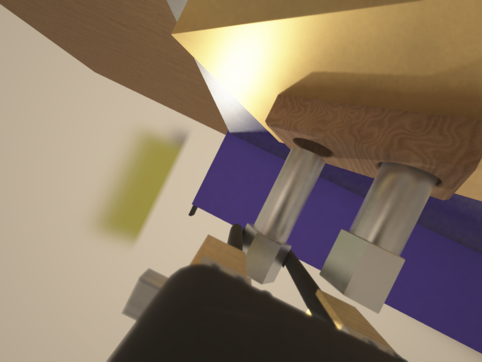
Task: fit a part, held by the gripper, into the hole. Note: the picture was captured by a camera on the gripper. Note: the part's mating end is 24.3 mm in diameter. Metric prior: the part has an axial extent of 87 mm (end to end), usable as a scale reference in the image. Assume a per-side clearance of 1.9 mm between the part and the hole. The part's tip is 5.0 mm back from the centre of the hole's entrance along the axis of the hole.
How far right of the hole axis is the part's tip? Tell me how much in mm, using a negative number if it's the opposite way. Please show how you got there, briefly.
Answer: Leading end at (308, 155), hole at (313, 148)
Gap along the axis ≈ 5.0 mm
Pushed straight in, it lands at (311, 148)
Its miss has a component of 1.2 px left
Scale that way ≈ 1.53 px/mm
Offset = 1.2 / 1.53 = 0.8 mm
Answer: -0.8

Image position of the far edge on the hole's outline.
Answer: (310, 153)

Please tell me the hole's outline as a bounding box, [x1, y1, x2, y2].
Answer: [293, 138, 333, 157]

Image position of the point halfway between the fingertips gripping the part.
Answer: (261, 243)

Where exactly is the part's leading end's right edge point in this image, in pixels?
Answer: (325, 162)

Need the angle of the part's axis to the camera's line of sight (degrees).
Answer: 77°

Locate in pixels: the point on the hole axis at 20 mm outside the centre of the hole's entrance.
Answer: (299, 175)

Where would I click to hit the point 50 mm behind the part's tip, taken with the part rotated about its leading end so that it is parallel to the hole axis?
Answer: (275, 221)
